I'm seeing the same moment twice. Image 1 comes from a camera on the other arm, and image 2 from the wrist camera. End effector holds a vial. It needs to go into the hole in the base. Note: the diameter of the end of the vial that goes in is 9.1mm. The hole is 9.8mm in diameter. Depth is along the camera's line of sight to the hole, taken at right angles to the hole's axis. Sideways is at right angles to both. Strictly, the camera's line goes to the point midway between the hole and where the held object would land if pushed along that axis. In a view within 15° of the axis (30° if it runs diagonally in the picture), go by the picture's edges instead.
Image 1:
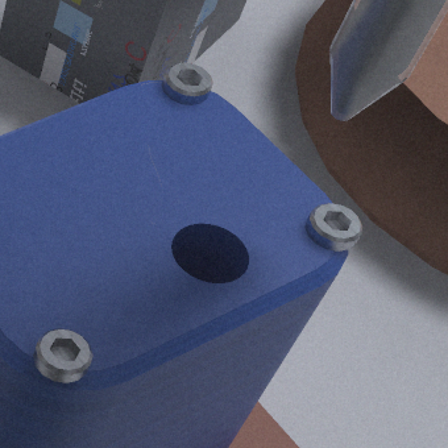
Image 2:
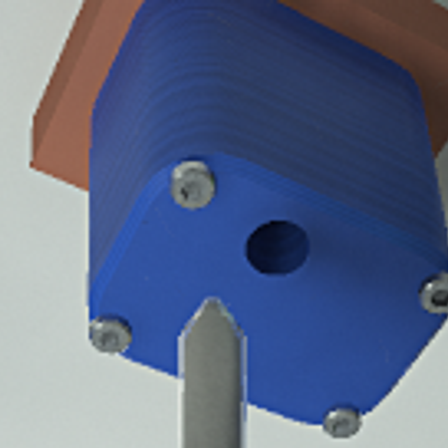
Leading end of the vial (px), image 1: x=340, y=114
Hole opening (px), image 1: x=210, y=252
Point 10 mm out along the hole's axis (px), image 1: x=236, y=198
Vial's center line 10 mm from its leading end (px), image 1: x=378, y=44
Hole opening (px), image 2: x=277, y=248
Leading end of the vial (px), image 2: x=212, y=302
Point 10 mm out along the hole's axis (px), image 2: x=281, y=292
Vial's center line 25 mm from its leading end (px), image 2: x=212, y=430
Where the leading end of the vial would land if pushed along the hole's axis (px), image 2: x=207, y=217
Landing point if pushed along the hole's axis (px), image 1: x=282, y=221
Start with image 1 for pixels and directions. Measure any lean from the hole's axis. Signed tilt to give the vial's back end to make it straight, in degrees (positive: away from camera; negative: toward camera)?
-2°
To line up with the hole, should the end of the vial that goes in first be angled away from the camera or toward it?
away
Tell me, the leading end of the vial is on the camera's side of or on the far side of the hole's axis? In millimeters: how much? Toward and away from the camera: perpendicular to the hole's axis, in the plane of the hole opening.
Far side, 10.2 mm
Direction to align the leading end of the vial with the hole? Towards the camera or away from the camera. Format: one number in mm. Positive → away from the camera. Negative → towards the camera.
-10.2
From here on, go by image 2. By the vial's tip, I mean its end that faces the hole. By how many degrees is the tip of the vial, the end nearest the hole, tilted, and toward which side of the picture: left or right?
2° to the right
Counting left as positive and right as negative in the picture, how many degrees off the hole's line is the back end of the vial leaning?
2°
